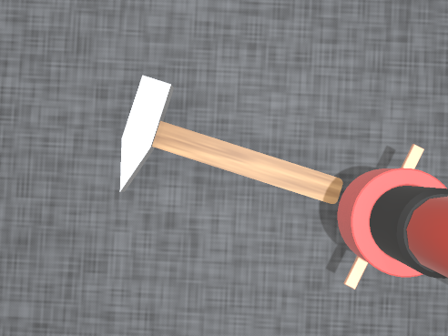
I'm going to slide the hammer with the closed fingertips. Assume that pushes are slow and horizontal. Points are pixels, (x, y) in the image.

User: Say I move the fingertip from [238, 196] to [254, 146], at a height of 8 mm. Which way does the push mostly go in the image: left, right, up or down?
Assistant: up

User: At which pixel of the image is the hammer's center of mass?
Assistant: [154, 129]

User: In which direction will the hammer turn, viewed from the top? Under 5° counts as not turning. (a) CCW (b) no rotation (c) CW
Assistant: a
